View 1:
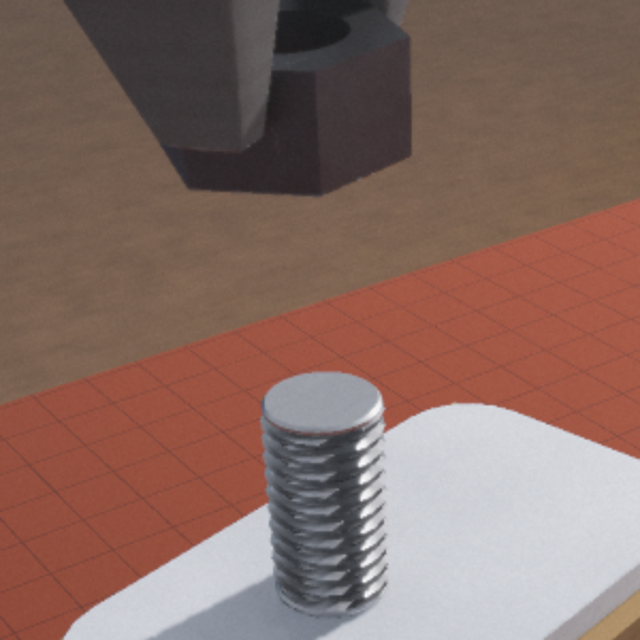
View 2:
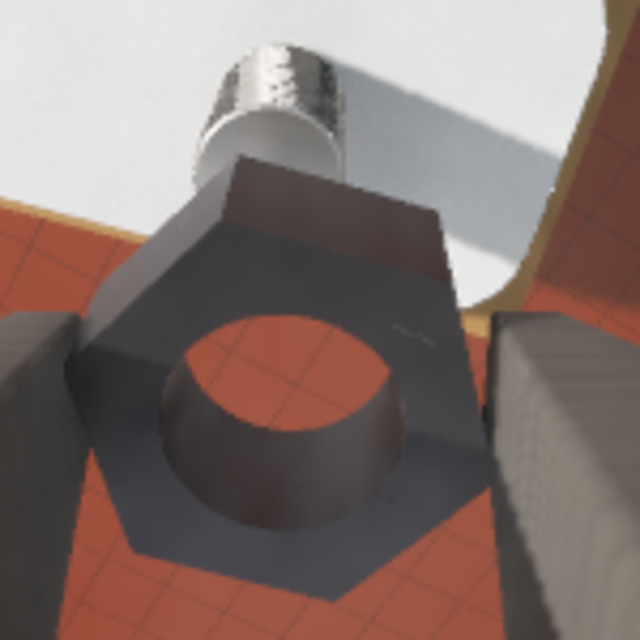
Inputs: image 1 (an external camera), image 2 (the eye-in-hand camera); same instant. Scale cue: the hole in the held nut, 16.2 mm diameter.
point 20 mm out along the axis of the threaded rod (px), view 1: (313, 252)
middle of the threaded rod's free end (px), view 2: (268, 178)
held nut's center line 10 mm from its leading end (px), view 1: (278, 64)
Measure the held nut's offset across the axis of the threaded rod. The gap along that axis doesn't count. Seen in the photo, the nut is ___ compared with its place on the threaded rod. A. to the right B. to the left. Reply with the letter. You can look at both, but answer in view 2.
A
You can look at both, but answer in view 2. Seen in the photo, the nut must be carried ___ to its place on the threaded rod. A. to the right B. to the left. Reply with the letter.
B
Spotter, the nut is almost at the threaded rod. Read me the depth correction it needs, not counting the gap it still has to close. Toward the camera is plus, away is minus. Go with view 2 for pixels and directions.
+0.7 mm
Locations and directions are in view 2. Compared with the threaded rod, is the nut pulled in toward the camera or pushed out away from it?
Pushed out
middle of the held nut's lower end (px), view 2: (289, 336)
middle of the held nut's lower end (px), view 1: (283, 151)
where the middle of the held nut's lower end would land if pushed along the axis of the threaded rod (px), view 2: (302, 190)
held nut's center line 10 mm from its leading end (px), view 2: (284, 401)
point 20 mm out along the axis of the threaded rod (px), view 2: (255, 253)
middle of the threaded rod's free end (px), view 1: (321, 398)
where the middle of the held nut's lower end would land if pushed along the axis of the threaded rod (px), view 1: (300, 409)
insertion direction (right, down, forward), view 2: [0.00, -0.48, 0.88]
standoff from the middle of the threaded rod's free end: 33.5 mm
